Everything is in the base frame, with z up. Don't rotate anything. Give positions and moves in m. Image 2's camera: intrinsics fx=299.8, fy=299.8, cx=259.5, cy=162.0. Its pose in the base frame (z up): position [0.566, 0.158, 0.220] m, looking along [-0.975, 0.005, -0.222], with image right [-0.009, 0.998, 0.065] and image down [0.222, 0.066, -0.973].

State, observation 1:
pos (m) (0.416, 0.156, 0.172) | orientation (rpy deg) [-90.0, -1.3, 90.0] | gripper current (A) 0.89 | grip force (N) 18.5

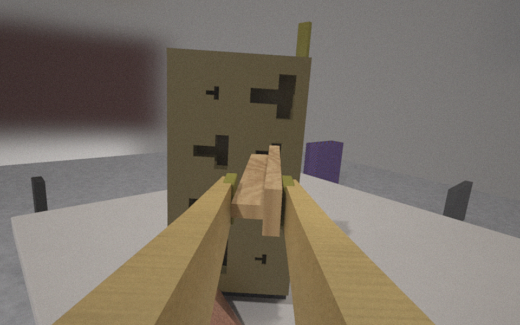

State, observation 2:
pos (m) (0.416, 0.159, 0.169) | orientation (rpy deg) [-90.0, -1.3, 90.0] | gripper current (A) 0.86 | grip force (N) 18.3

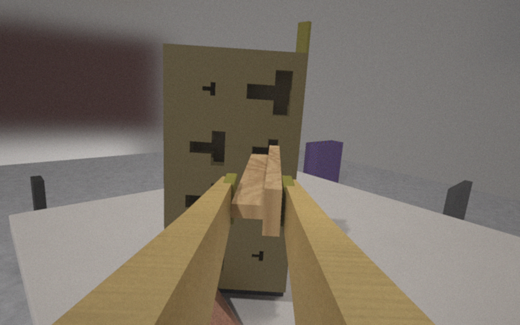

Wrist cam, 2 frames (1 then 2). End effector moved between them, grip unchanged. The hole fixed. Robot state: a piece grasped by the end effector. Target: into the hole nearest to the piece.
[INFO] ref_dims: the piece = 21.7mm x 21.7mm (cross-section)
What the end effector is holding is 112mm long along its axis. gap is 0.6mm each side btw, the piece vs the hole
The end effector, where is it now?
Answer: (0.416, 0.159, 0.169)
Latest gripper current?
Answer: 0.86 A
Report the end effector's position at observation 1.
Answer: (0.416, 0.156, 0.172)
